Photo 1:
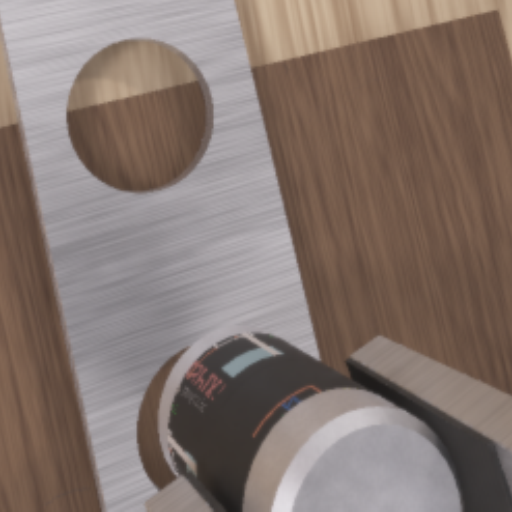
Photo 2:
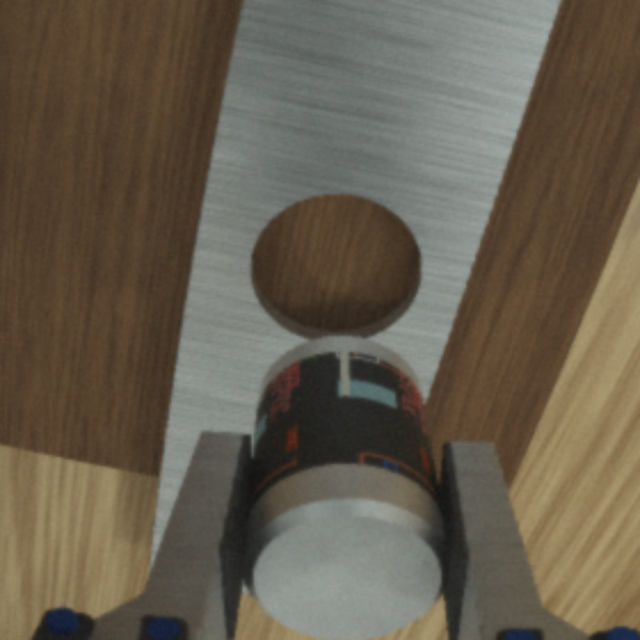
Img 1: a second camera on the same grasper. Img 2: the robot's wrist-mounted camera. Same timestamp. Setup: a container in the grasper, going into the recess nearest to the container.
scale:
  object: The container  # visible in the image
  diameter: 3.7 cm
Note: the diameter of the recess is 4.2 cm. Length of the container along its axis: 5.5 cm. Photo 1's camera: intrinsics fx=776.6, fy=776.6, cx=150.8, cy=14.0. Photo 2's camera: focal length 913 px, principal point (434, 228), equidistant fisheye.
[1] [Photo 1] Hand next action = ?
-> Move the container 7 mm right and 14 mm toward the bottom of the picture. Then slide it straight in.

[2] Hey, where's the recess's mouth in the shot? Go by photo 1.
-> (212, 423)

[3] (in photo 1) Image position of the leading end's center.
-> (232, 407)

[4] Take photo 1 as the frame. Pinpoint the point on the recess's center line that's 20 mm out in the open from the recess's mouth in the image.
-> (244, 452)

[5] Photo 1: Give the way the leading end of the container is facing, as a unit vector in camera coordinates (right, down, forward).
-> [-0.32, 0.11, 0.94]

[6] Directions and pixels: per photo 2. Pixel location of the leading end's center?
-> (340, 401)

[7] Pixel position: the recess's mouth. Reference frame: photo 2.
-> (336, 272)

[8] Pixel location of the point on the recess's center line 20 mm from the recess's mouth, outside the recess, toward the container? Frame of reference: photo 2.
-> (337, 316)

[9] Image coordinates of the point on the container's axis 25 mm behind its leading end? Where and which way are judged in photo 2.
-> (342, 473)

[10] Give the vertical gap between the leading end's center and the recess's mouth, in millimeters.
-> 30 mm

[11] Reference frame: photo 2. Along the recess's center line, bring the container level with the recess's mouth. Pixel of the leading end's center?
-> (337, 326)

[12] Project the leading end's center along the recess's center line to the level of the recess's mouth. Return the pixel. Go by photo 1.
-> (186, 369)
